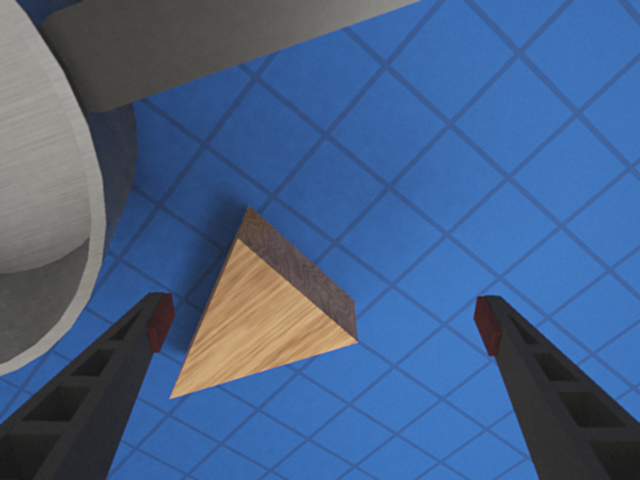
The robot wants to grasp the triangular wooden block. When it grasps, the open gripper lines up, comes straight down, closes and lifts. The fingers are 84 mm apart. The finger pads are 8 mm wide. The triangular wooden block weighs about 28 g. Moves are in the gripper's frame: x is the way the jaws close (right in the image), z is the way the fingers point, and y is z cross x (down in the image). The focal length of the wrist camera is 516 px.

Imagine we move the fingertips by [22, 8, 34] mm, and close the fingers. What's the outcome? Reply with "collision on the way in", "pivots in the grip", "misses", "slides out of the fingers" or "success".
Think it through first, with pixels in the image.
Open fingertips: [267, 265] and [510, 267]
Their height above the table: 12 mm
Way in: a finger hits the triangular wooden block at [258, 294].
Answer: collision on the way in

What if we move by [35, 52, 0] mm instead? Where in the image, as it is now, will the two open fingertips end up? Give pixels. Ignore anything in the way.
[302, 434] and [560, 437]

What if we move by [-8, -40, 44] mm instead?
[167, 119] and [432, 121]
